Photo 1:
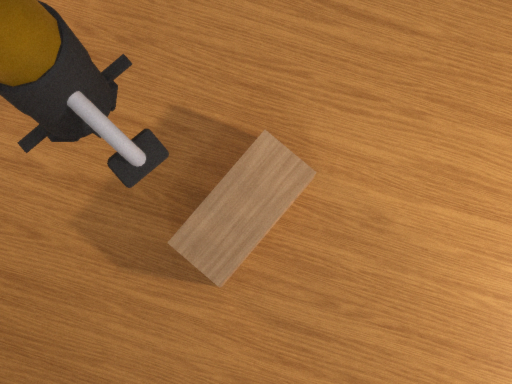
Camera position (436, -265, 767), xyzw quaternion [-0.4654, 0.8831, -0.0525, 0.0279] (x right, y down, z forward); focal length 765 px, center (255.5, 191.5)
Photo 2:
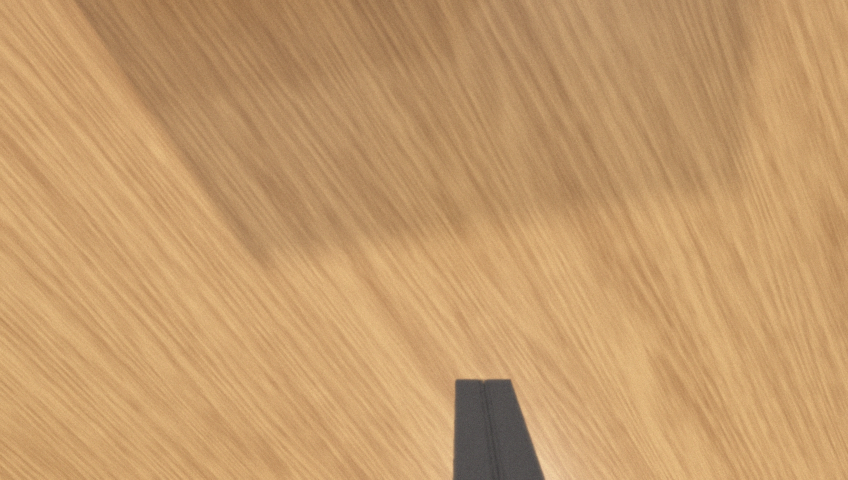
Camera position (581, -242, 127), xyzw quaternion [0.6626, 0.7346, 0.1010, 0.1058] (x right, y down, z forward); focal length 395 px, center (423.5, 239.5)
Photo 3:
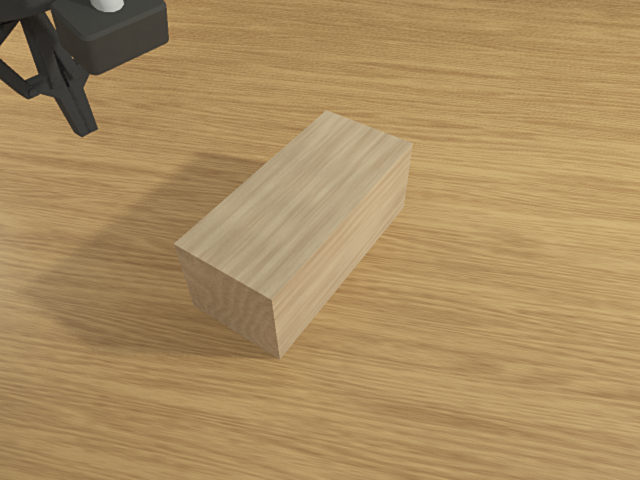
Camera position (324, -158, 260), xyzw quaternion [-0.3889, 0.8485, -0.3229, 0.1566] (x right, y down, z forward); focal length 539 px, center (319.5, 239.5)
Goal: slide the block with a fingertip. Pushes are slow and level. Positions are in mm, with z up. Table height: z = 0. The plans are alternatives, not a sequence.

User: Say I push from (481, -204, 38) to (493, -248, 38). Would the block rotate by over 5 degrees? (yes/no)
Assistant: no

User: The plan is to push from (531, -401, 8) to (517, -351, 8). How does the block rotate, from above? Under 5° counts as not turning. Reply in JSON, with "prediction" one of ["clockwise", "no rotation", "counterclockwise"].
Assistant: {"prediction": "no rotation"}

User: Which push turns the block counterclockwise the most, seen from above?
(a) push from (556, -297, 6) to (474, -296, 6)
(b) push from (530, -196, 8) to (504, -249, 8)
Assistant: (b)
